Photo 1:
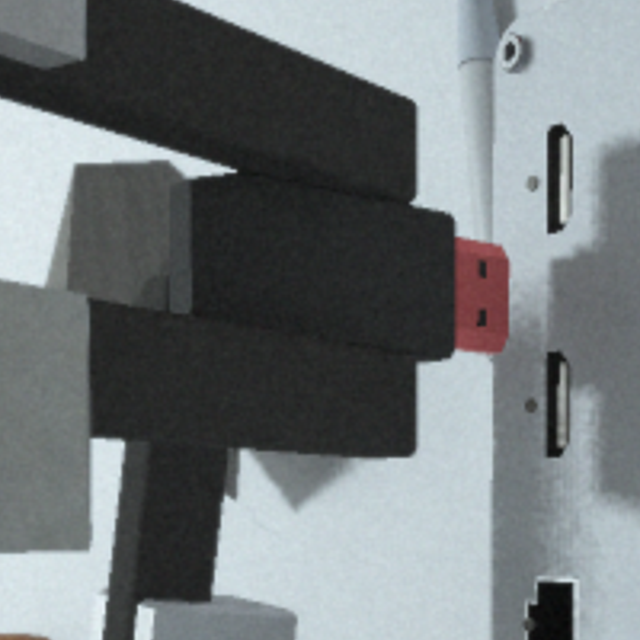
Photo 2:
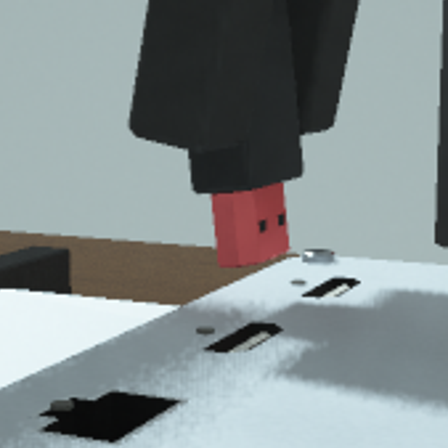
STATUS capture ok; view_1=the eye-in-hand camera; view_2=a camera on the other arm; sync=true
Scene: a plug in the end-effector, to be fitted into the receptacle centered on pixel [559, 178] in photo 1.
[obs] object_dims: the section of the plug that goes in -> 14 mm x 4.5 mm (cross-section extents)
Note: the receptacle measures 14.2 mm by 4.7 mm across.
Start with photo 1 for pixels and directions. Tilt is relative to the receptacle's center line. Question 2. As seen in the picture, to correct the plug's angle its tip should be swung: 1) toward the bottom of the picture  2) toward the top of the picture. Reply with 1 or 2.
1
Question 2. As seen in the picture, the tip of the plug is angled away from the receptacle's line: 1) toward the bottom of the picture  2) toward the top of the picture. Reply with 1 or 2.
2
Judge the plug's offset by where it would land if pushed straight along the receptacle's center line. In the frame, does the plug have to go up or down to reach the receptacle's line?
It has to go up in the frame.
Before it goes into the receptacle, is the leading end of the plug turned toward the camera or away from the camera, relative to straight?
toward
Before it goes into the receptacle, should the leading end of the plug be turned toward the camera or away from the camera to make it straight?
away
